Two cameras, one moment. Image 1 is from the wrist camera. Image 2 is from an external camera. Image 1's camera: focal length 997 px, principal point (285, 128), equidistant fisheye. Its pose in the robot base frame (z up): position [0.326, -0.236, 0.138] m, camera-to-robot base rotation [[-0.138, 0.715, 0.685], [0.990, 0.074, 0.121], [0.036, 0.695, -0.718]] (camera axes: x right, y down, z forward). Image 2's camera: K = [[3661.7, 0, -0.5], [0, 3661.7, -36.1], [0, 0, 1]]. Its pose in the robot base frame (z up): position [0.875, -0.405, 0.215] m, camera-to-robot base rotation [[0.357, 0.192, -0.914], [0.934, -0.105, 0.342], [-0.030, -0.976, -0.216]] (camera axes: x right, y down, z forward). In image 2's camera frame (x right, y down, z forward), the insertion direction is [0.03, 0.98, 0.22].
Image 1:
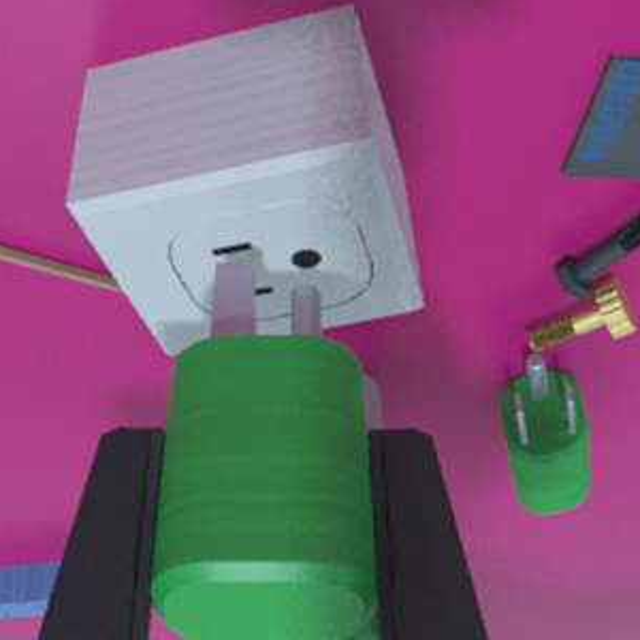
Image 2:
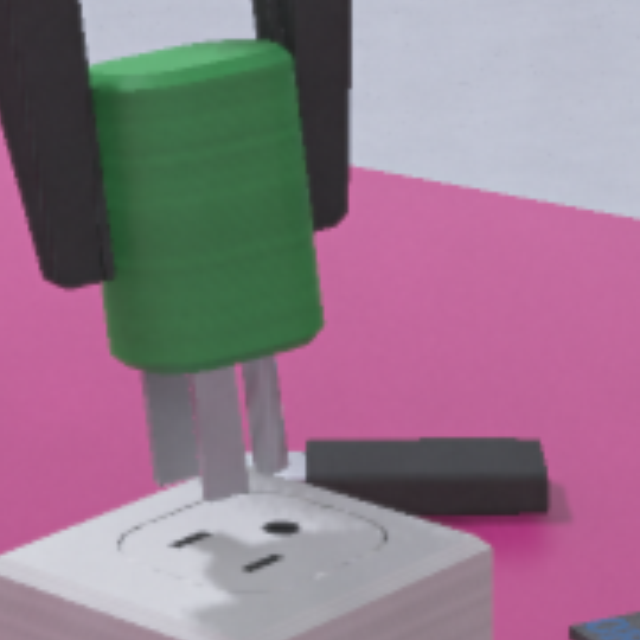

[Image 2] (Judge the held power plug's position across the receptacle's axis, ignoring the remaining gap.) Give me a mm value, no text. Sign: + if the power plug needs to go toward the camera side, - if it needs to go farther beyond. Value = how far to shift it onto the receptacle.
2.0
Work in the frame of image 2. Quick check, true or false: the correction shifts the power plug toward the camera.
True
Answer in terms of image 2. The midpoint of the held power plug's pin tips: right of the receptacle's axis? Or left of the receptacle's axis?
Left
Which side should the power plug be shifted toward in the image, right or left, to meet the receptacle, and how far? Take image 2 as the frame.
Right, 2.1 mm
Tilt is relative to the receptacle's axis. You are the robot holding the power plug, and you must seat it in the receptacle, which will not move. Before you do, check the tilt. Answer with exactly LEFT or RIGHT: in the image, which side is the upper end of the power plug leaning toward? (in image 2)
LEFT
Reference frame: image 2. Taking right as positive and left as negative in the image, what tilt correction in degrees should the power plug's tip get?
-6°
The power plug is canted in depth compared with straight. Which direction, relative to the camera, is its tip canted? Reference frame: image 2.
Toward the camera
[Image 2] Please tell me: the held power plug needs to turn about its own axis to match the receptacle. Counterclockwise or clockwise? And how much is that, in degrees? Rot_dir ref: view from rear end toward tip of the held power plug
Counterclockwise, 16°
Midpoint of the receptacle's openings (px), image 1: (272, 265)
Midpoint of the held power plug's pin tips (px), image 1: (269, 292)
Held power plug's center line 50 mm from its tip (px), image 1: (264, 566)
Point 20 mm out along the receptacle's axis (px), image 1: (276, 366)
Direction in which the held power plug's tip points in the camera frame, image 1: [0.00, -0.59, 0.81]
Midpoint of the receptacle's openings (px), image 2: (252, 540)
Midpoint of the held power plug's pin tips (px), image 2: (234, 480)
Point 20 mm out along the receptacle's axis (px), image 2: (249, 397)
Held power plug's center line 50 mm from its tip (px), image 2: (188, 110)
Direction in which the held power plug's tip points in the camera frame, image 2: [0.13, 0.99, 0.11]
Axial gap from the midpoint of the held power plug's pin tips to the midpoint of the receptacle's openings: 7.7 mm
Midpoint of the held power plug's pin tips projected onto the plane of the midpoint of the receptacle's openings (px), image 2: (235, 534)
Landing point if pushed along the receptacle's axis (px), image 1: (267, 255)
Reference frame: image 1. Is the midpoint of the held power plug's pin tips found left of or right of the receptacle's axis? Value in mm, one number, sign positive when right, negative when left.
-0.7
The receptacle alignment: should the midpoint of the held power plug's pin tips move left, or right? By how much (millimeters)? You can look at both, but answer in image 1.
Right, 0.7 mm
